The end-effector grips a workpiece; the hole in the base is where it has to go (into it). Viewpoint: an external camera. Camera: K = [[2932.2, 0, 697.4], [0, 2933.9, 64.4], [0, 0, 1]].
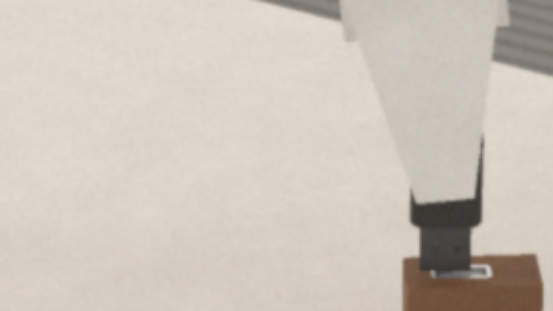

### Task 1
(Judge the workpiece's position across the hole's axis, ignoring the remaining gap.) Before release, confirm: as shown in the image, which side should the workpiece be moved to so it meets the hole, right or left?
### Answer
Right
